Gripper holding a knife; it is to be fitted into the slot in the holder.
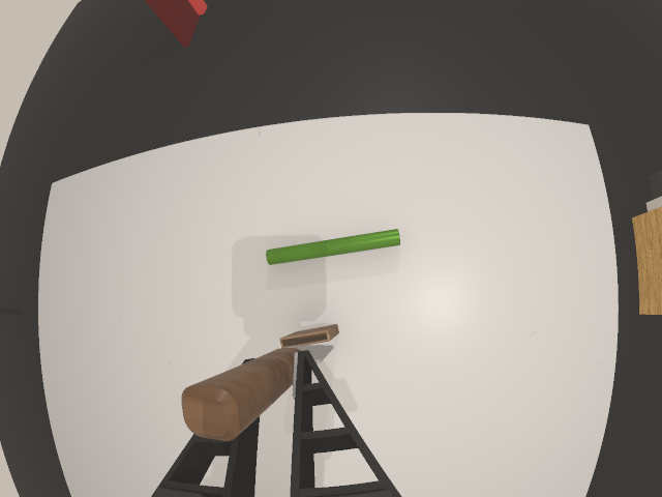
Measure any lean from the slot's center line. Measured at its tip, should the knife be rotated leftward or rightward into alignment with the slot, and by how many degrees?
Rightward, 2°
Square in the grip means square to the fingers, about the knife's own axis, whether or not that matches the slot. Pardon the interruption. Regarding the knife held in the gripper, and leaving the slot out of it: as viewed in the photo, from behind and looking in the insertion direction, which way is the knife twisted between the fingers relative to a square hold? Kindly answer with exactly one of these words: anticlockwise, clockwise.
clockwise
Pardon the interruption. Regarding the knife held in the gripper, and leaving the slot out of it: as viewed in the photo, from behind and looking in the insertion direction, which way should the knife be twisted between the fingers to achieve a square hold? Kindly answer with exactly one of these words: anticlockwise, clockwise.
anticlockwise
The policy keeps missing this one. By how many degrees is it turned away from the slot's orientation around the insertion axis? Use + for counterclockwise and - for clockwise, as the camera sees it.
-8°
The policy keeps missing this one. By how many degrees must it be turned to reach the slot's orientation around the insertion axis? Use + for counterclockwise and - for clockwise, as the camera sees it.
8°
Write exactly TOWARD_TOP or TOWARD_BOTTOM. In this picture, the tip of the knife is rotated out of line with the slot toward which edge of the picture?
TOWARD_BOTTOM
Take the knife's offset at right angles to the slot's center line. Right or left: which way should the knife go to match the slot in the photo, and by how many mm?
Left, 7 mm
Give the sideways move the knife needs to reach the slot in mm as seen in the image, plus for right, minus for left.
-7 mm
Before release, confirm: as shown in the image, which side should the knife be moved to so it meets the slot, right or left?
Left
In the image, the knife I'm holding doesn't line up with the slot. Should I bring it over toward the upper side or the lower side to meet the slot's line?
upper
